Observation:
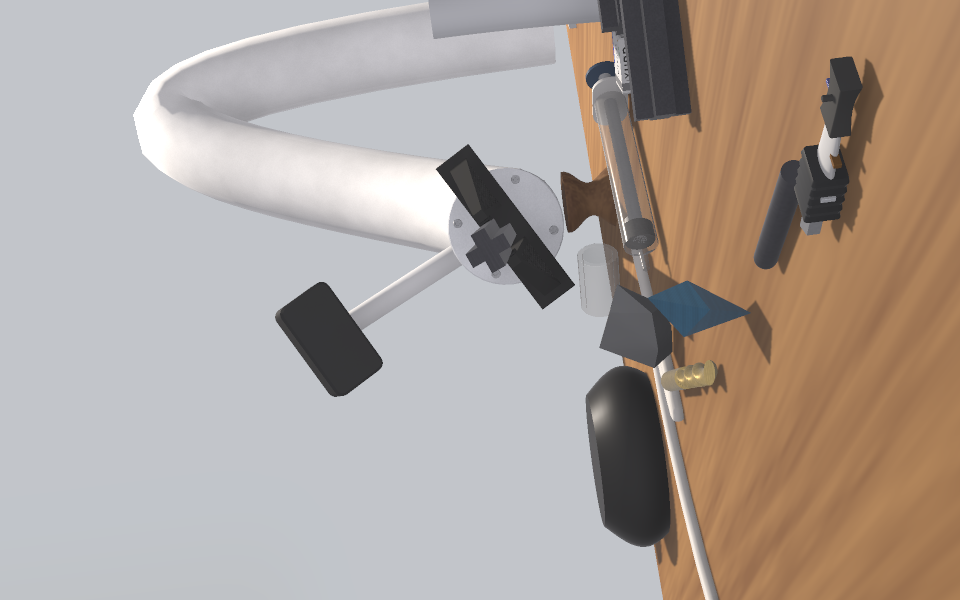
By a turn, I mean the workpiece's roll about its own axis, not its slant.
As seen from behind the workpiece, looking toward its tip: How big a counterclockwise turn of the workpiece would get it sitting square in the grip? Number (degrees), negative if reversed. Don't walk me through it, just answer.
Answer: -7.5
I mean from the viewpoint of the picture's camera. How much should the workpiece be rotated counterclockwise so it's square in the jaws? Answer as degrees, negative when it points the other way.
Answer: 7.5
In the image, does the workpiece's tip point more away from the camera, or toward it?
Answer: toward
